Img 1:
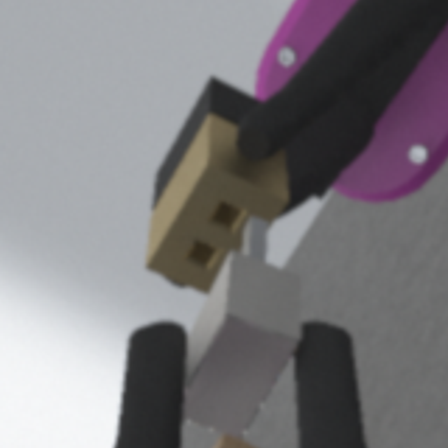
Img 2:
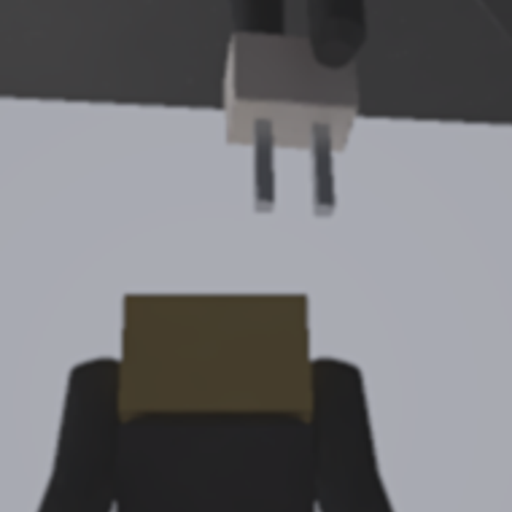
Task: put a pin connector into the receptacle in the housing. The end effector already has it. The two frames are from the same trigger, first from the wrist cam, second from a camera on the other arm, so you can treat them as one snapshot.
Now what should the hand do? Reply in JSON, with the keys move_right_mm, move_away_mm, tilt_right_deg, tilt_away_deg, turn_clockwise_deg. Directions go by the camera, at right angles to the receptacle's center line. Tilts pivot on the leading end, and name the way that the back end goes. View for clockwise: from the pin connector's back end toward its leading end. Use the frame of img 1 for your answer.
{"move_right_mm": -4.3, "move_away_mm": 9.5, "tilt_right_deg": 3, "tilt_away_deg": 2, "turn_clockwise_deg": 6}
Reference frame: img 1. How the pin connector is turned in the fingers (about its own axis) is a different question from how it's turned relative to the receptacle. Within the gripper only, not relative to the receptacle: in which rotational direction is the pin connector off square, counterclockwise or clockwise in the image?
Clockwise
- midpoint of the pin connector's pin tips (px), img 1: (244, 249)
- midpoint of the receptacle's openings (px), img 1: (214, 236)
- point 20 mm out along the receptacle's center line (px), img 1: (212, 319)
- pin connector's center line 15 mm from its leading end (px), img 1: (238, 318)
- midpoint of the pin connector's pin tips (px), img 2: (294, 209)
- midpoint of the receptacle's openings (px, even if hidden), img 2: (215, 320)
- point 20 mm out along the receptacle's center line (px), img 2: (215, 185)
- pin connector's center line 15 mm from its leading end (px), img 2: (290, 121)
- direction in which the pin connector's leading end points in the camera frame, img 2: [0.00, 0.90, -0.44]
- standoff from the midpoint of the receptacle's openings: 16.7 mm
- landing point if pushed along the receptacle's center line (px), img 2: (299, 322)
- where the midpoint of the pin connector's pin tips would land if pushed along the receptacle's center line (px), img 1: (243, 182)
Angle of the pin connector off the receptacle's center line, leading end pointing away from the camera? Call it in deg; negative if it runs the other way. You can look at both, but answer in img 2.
-3
